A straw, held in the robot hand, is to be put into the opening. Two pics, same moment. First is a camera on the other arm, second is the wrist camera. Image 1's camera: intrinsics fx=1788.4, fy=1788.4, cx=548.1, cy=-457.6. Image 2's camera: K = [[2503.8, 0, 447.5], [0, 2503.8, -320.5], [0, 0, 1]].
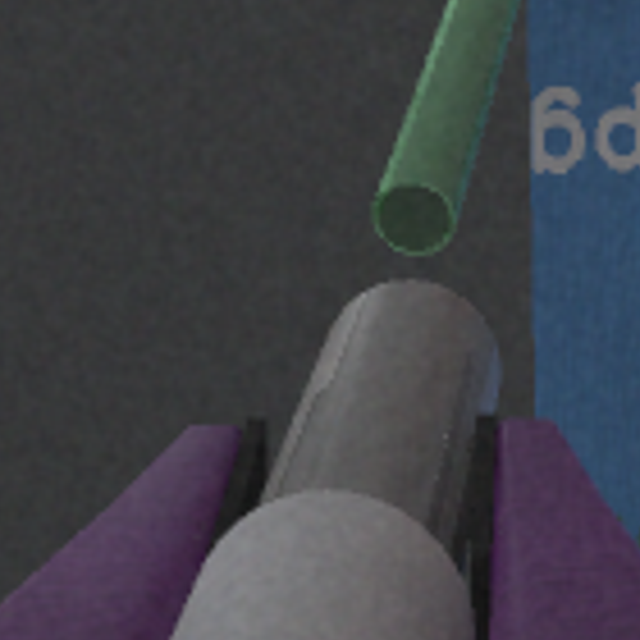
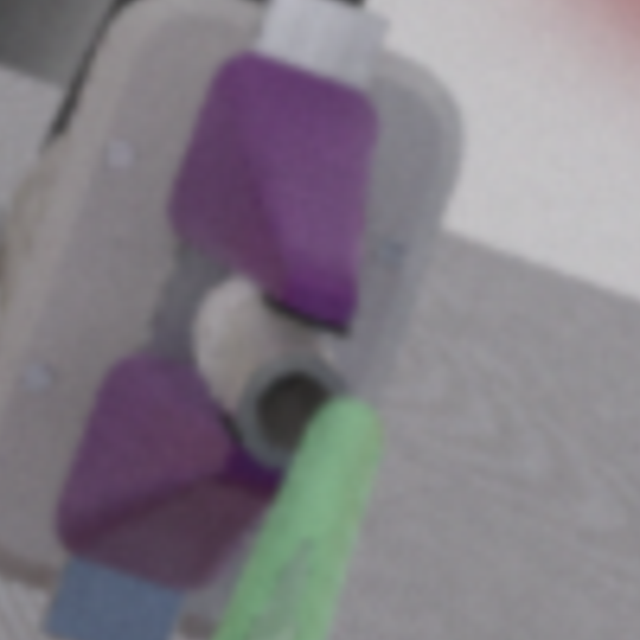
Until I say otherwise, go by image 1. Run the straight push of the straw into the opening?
No. Tilt the straw's tail end 11.8 deg farther from the camera, pivoting on its tip. Move the straw 3.6 mm right and 1.9 mm closer to the camera. Then guide it straight in.
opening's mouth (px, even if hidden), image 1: (411, 368)
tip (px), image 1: (413, 217)
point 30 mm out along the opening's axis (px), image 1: (459, 211)
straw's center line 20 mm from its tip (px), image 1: (451, 103)
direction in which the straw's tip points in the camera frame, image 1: [-0.11, 0.21, -0.97]
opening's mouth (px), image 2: (294, 411)
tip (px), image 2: (346, 437)
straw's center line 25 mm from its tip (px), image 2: (324, 495)
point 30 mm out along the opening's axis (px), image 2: (326, 475)
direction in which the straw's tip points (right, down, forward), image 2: [0.04, 0.09, 0.99]
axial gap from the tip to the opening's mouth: 29.8 mm
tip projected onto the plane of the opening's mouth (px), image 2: (312, 377)
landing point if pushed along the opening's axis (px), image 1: (356, 375)
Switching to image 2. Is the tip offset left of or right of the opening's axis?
right
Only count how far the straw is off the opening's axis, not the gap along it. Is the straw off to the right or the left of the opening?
It's off to the right.
